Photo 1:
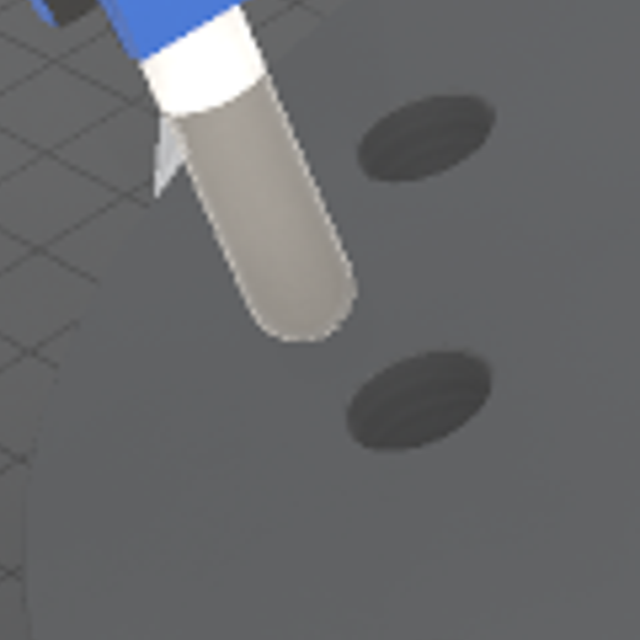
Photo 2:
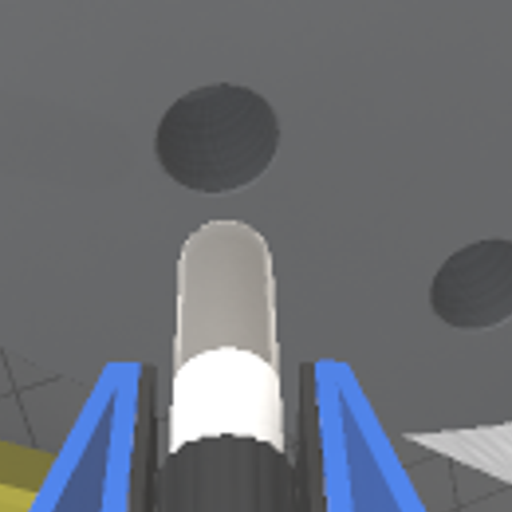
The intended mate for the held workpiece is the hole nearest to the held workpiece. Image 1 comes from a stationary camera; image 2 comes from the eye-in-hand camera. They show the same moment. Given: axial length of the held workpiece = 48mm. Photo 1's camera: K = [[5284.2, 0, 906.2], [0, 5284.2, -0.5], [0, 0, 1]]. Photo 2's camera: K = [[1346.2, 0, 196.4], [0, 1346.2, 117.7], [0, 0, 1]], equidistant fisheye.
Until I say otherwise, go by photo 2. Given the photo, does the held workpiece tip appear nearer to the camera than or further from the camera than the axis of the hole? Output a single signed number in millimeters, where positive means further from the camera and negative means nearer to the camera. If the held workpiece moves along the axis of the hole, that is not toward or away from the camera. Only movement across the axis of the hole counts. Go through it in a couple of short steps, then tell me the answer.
Photo 2: tip at (225, 242), hole at (218, 141)
Photo 1: tip at (319, 332), hole at (417, 397)
Let g be the gap along the axis, d the offset away from photo 2's camera, and s the offset to the right in photo 2
s ≈ -2.2 mm
In photo 2 it looks 9.6 mm out along the axis: 0.51 g + 0.86 d + 0.01 s = 9.6
In photo 1 it looks 7.9 mm out along the axis: 0.82 g - 0.33 d - 0.47 s = 7.9
Solving: g = 10.4 mm, d = 5.0 mm
So: +5.0
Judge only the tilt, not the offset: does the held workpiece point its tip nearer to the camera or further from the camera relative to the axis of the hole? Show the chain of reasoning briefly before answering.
Tip at (225, 242)
30 mm back along its center line: (226, 441)
If it were straight, that would be at (283, 449)
The difference has a component of 21.0 px nearer to the camera
At about 9.04 px/mm, that's 21.0 / 9.04 = 2.3 mm
Its back end leans asin(2.3 / 30) = 4° that way, so its tip points further from the camera
So: further
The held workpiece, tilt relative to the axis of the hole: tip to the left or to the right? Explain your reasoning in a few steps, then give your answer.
Tip at (225, 242)
30 mm back along its center line: (226, 441)
If it were straight, that would be at (283, 449)
The difference has a component of 51.5 px to the left
At about 12.62 px/mm, that's 51.5 / 12.62 = 4.1 mm
Its back end leans asin(4.1 / 30) = 8° that way, so its tip points to the right
So: right
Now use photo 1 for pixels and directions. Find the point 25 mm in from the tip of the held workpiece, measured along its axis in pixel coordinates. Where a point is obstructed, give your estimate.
(204, 69)
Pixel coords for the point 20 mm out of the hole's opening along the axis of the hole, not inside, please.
(340, 209)
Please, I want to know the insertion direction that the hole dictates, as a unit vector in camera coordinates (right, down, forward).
[0.26, 0.80, 0.54]
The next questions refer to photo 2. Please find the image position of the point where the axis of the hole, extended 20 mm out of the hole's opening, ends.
(252, 251)
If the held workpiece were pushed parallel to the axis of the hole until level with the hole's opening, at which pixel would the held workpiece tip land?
(210, 186)
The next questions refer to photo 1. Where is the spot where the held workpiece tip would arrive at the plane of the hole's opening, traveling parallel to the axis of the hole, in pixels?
(359, 429)
